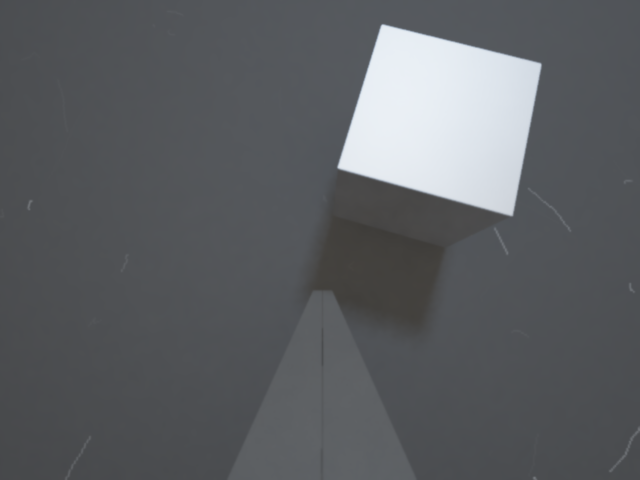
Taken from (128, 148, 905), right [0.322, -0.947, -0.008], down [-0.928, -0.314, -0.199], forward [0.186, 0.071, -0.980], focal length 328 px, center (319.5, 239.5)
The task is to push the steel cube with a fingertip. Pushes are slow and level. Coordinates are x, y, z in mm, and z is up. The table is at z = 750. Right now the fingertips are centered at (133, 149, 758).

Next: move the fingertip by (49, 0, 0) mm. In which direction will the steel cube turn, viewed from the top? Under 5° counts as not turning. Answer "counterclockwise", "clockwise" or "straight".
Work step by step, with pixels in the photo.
The push goes from (322, 294) to (355, 195).
In the photo, it goes mostly up.
The center of mass is at (418, 153). Projected to the push's height, it's at (406, 172).
The push's line passes left of the center of mass.
Pushing up, left of the center of mass, turns it clockwise.
Answer: clockwise
